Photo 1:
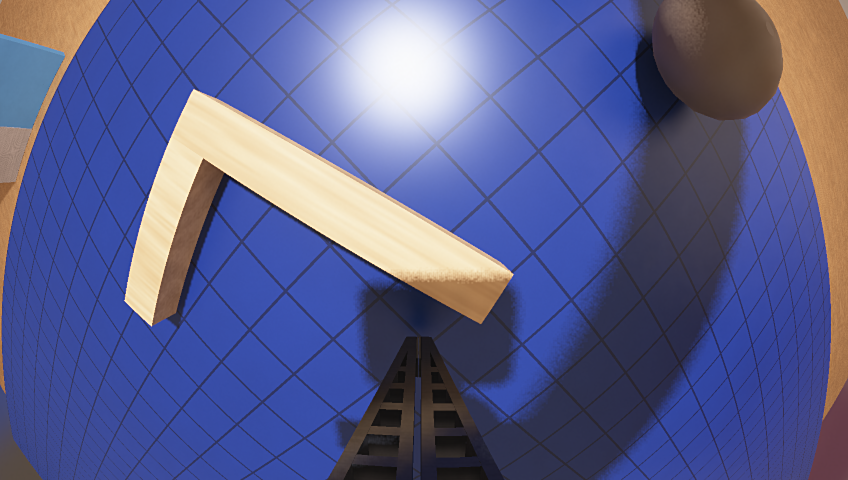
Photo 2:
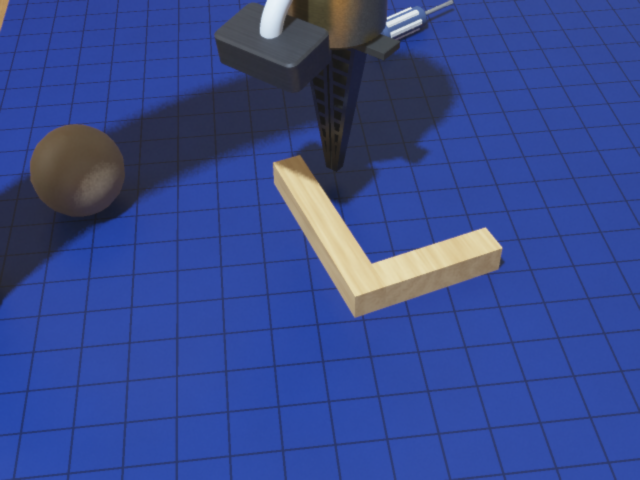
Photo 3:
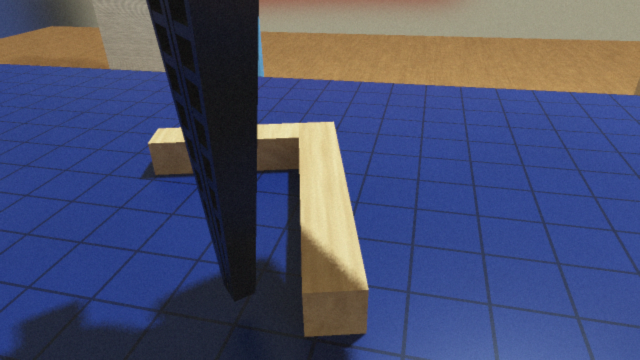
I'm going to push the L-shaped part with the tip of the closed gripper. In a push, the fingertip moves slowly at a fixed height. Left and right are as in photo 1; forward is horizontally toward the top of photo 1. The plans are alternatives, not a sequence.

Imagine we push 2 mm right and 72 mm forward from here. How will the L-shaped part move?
It slides, and turns counterclockwise by about 25° (seen from above).

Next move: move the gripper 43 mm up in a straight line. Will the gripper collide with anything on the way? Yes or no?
No

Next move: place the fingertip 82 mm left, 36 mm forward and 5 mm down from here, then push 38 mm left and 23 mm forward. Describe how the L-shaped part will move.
It slides, and turns clockwise by about 10° (seen from above).

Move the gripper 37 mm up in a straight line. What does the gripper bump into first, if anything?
Nothing

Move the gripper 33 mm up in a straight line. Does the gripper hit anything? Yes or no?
No

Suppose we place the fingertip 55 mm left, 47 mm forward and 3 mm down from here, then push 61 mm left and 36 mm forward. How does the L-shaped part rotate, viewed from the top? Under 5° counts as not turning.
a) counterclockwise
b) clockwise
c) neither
c
